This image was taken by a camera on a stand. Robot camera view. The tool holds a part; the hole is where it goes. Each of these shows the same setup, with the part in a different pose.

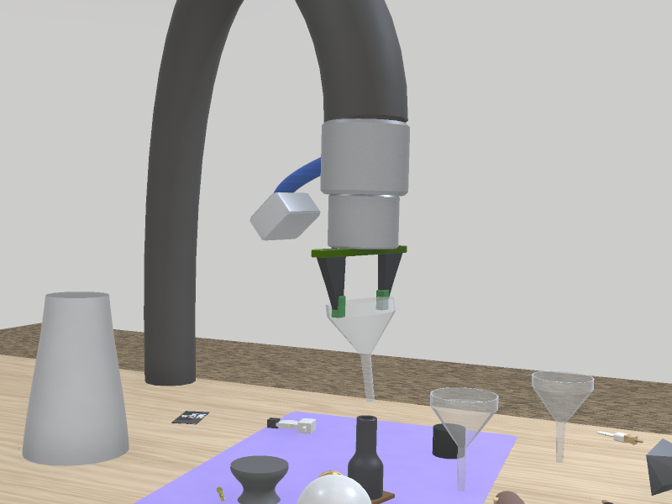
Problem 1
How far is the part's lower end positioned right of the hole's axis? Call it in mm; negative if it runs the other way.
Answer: 3
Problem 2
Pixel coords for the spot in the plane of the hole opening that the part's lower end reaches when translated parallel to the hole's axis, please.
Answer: x=369, y=417

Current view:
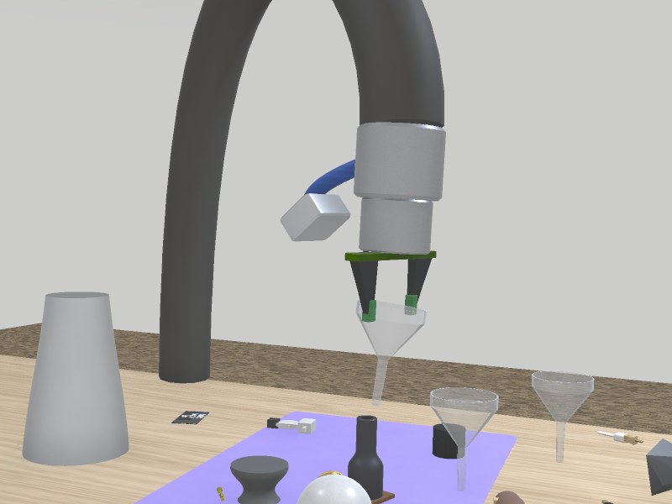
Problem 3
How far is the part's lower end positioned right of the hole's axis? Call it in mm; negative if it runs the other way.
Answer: 7
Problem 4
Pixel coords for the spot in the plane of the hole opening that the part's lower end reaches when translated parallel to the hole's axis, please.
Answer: x=375, y=418

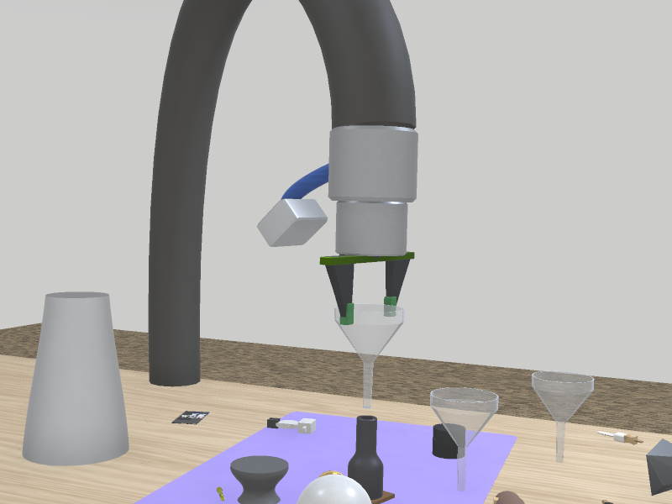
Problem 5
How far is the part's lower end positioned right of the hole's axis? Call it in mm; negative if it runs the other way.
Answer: 0
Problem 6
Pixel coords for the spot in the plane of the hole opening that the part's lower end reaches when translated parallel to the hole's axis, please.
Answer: x=366, y=417

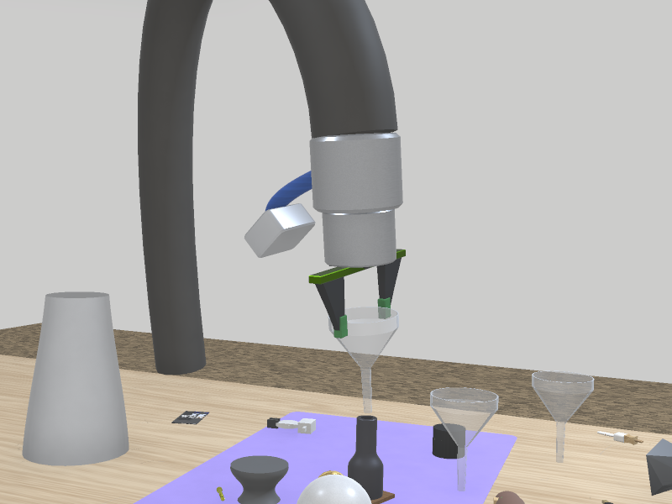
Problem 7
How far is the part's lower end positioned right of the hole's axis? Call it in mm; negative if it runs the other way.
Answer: 1
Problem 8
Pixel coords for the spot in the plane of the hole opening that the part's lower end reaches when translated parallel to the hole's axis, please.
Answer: x=367, y=416

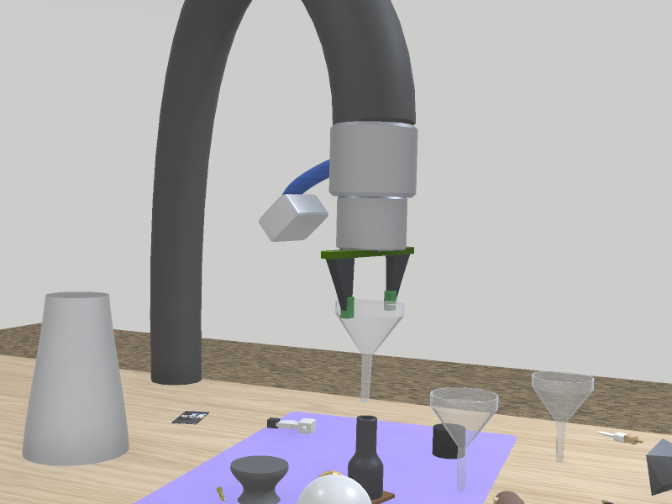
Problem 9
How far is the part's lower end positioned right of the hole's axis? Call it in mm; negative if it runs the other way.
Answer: -2
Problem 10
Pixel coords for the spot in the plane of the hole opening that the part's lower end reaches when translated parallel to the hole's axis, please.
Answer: x=364, y=416

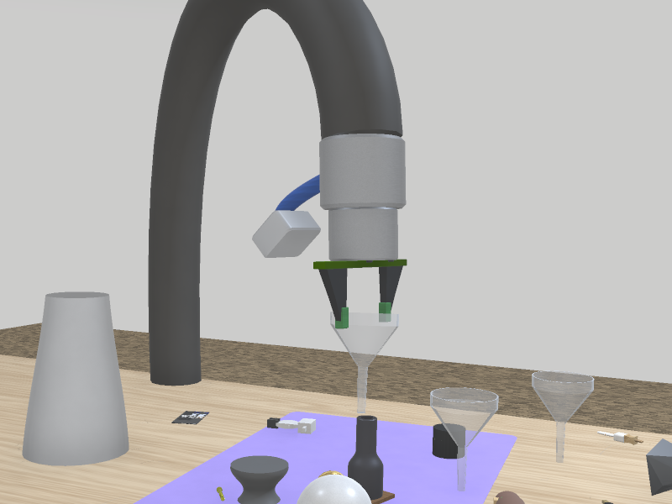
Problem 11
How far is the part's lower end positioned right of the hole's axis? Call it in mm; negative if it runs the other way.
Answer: -5
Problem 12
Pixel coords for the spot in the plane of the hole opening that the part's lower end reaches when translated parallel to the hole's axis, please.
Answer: x=361, y=416

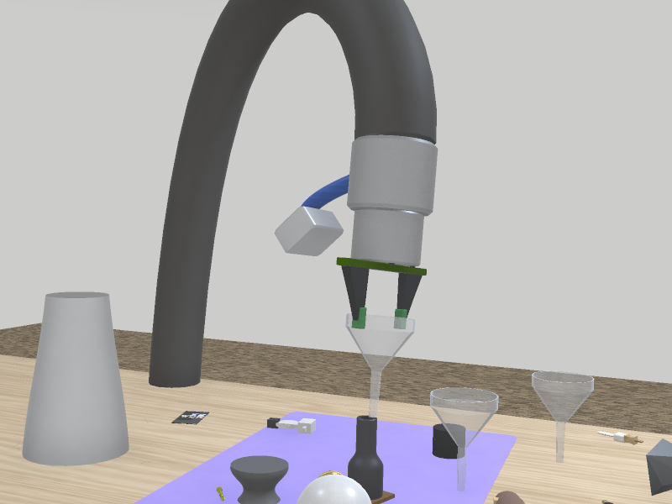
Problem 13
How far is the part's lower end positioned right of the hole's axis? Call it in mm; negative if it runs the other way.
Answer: 5
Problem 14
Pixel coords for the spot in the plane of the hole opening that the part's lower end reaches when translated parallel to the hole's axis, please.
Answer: x=372, y=417

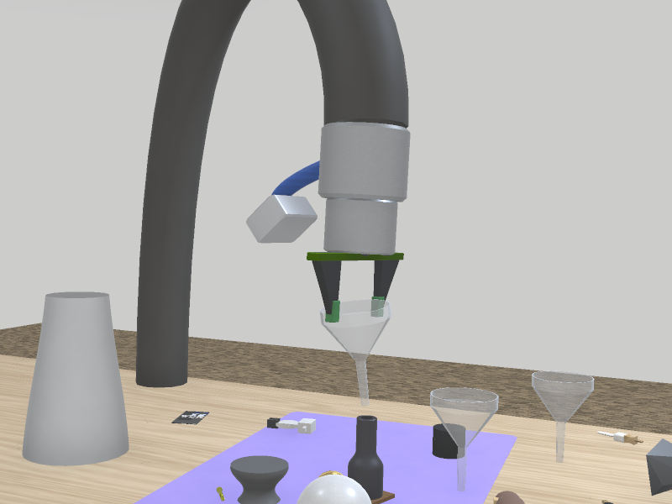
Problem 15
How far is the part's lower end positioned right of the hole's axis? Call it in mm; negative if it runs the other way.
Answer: -2
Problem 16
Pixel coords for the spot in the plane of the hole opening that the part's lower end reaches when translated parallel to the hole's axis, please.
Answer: x=364, y=417
